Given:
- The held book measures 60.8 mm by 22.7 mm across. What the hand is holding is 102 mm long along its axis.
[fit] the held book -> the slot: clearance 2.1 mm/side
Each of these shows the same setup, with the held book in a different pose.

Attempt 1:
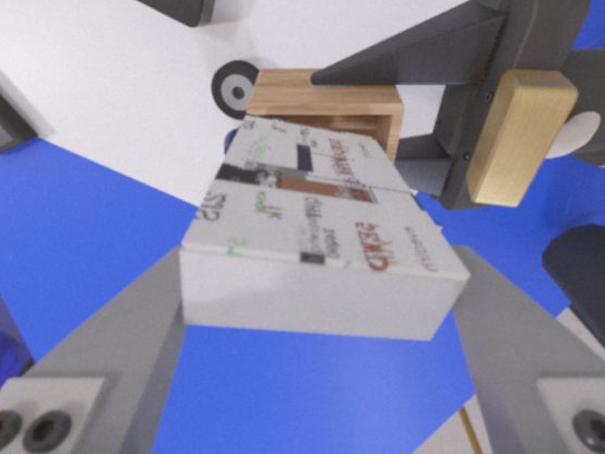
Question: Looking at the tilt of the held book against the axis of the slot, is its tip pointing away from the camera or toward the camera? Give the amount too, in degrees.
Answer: Away, 12°

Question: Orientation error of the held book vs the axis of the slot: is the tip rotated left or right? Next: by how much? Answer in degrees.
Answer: Left, 4°

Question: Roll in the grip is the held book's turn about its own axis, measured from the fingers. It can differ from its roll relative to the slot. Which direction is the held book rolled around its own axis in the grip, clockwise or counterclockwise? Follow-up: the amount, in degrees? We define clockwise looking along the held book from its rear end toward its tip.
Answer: Clockwise, 12°

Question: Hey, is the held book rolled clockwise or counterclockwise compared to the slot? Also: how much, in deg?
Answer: Clockwise, 12°
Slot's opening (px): [325, 140]
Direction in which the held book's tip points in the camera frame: [-0.08, -0.57, 0.82]

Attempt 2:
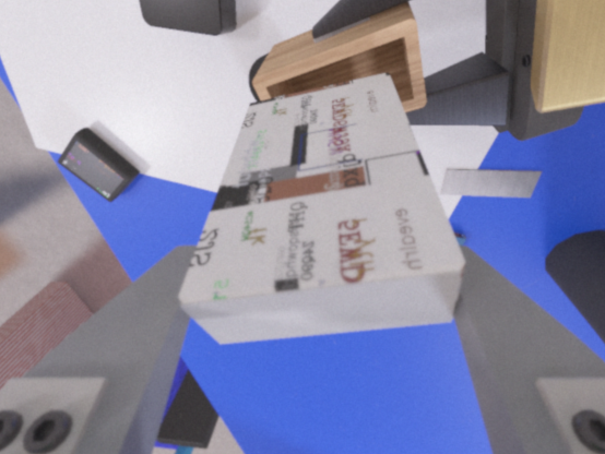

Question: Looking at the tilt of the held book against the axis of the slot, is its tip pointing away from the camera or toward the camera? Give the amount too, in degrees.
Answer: Away, 2°

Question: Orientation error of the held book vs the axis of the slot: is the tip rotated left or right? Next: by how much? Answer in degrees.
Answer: Left, 5°

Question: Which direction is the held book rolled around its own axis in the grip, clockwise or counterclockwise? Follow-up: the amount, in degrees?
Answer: Counterclockwise, 12°

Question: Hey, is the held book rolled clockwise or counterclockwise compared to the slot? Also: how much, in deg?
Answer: Clockwise, 8°
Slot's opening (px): [339, 93]
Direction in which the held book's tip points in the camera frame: [0.00, -0.73, 0.68]

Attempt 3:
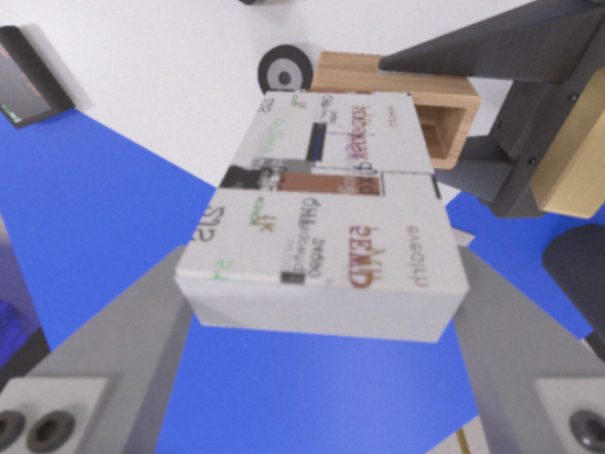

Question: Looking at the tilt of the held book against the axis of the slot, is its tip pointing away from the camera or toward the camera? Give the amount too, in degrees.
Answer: Away, 1°

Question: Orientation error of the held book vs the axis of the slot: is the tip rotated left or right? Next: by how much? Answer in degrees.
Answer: 0°

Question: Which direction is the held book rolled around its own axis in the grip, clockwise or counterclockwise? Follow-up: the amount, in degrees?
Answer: 0°

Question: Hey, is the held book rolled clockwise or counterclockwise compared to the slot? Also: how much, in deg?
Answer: Counterclockwise, 3°
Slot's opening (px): [388, 130]
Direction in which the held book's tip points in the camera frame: [0.08, -0.72, 0.69]

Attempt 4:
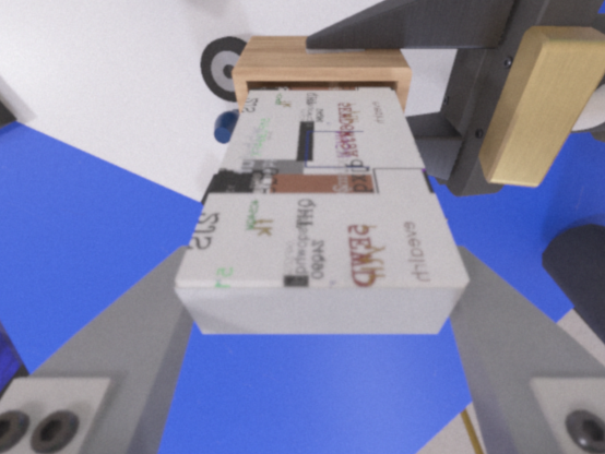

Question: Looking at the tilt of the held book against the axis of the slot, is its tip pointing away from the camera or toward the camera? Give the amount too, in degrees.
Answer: 0°

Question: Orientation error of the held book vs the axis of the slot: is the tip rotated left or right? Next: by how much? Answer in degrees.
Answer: 0°

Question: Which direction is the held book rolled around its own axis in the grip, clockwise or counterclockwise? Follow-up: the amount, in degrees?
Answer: 0°

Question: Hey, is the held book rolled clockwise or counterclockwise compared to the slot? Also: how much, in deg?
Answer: 0°
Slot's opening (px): [322, 111]
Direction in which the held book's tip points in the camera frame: [0.00, -0.73, 0.68]

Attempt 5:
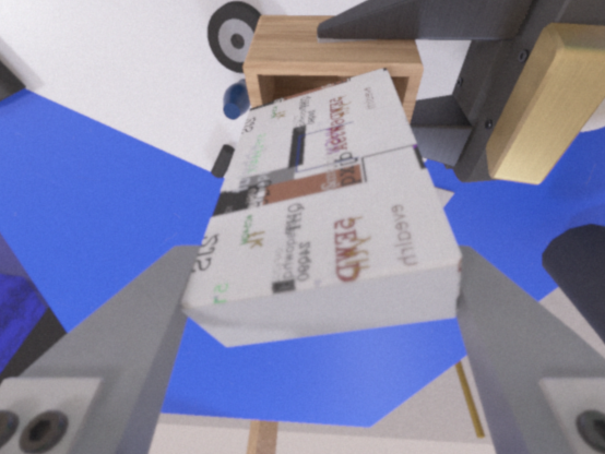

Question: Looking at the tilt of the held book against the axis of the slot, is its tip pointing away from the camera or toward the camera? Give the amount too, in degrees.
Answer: Away, 9°

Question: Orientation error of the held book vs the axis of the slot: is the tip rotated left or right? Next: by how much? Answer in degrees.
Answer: Left, 2°

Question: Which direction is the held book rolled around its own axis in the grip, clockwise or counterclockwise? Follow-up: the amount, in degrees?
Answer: Counterclockwise, 16°

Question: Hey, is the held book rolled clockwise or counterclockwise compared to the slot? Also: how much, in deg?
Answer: Counterclockwise, 16°
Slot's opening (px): [332, 104]
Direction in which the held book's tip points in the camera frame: [0.00, -0.73, 0.68]
